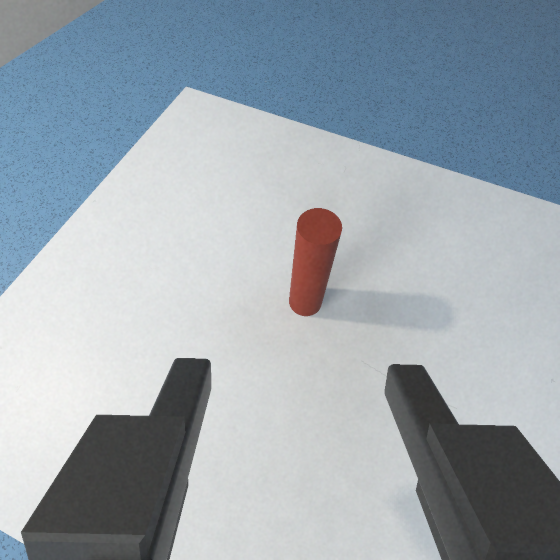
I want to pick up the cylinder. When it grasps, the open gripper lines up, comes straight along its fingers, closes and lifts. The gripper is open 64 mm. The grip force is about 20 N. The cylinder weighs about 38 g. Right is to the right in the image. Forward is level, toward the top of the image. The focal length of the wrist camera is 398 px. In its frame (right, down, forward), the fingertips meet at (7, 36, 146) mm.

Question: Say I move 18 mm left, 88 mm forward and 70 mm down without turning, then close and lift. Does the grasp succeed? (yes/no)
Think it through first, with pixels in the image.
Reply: Open fingertips: (207, 265) and (309, 269)
Their height above the table: 47 mm
Way in: a finger hits the cylinder at (315, 270).
Answer: no
